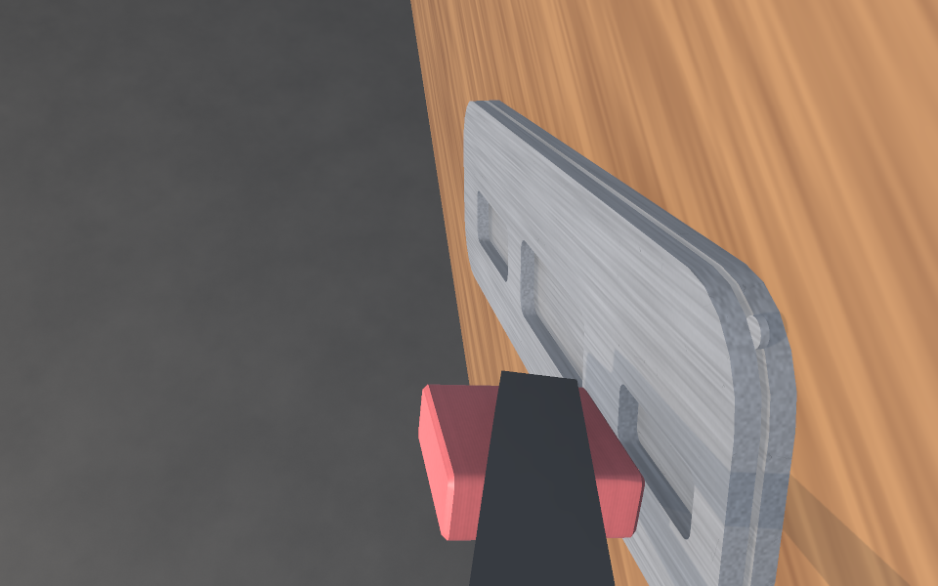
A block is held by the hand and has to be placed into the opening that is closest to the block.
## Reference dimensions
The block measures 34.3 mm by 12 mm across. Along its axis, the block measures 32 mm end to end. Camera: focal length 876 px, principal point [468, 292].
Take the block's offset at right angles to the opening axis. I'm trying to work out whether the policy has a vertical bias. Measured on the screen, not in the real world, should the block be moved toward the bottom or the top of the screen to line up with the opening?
Bottom
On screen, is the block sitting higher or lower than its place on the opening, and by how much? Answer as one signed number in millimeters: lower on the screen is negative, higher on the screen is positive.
+0.7 mm
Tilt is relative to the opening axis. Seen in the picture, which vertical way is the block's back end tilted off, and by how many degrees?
Up, 6°
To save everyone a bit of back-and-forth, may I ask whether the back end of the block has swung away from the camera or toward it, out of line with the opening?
Toward
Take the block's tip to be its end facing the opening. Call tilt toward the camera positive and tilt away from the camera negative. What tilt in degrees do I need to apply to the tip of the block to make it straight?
+3°
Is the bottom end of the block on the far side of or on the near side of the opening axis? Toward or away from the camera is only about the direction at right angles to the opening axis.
Near side
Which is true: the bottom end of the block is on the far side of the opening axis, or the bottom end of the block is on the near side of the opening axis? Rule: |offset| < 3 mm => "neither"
neither
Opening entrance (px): [651, 455]
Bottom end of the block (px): [608, 456]
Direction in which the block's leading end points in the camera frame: [0.98, 0.04, 0.19]
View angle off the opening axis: 70°
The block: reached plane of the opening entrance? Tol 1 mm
No
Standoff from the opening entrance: 8.8 mm
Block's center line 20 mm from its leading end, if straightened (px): [499, 468]
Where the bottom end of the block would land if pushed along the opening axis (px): [655, 451]
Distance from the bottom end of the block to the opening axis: 2.3 mm
